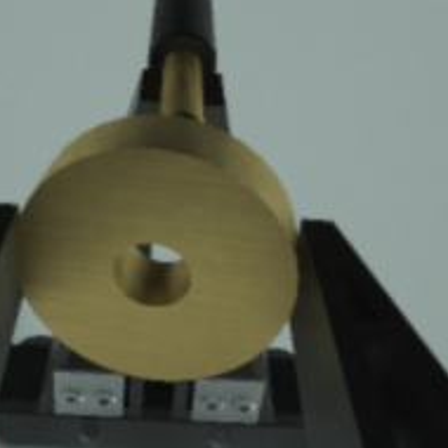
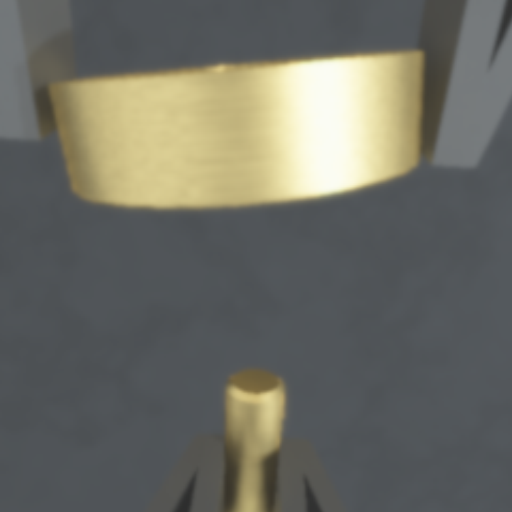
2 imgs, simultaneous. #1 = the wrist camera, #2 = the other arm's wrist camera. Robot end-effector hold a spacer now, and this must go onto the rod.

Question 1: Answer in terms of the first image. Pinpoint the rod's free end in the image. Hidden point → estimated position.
[181, 133]
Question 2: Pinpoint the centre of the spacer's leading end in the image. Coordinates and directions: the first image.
[164, 232]
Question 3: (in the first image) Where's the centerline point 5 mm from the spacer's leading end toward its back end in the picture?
[158, 253]
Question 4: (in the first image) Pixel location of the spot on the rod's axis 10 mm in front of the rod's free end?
[180, 163]
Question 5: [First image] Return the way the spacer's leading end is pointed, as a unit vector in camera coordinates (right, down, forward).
[0.13, -0.47, 0.87]
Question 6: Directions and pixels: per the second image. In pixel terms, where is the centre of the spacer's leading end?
[246, 168]
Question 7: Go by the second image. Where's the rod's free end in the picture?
[255, 381]
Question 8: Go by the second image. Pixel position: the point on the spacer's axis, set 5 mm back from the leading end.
[242, 119]
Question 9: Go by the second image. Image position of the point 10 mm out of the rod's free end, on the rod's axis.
[259, 315]
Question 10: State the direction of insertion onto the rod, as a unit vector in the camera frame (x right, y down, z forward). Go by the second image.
[-0.06, 0.83, 0.56]
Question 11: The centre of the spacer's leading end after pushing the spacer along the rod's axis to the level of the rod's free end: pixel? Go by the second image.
[239, 380]
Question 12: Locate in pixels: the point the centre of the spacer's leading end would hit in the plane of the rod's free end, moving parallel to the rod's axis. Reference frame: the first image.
[168, 133]
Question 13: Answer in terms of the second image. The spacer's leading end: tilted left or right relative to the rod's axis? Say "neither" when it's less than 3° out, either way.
right
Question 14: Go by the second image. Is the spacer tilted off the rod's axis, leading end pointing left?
no
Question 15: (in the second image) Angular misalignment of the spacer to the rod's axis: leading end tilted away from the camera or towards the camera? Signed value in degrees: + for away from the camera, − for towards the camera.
-4
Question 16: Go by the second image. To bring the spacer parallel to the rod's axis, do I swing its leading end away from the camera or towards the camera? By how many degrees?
away, 4°
